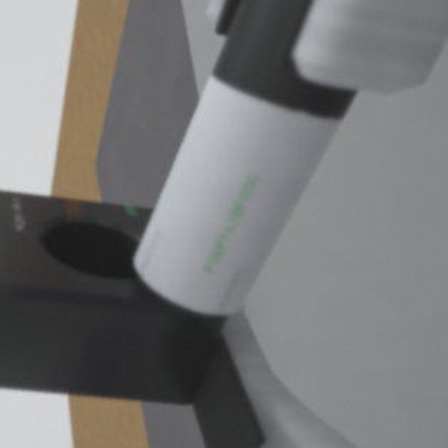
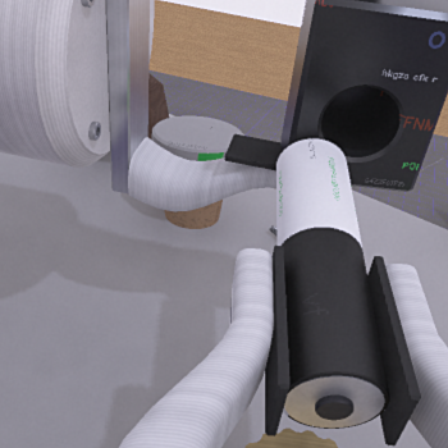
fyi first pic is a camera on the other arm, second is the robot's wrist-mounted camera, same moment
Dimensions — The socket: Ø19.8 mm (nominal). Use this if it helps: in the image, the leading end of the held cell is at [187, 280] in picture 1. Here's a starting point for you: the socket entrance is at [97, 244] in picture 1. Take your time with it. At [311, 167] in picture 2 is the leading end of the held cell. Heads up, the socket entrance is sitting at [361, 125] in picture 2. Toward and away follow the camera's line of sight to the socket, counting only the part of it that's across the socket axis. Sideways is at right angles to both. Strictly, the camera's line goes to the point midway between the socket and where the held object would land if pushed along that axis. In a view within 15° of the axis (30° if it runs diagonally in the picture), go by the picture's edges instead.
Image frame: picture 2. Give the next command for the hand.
Tilt the held cell's tail end 2° to the right and 5° nearer to the camera, pivoting on its tip. Shift the held cell 14.6 mm to the right and 7.9 mm nearer to the camera. Then push it straight in.
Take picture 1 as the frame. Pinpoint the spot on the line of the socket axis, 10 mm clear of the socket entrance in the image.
[111, 194]
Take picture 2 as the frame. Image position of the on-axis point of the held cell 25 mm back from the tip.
[317, 234]
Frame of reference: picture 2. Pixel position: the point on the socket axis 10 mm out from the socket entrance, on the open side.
[367, 145]
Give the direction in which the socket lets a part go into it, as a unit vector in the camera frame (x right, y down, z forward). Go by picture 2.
[0.01, -0.57, 0.82]
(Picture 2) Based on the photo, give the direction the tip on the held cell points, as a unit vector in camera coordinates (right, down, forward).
[0.02, -0.64, 0.77]
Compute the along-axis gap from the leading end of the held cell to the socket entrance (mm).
0.9
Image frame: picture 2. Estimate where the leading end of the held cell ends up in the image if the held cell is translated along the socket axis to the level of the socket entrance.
[311, 165]
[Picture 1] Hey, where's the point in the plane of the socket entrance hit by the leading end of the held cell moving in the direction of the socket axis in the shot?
[185, 285]
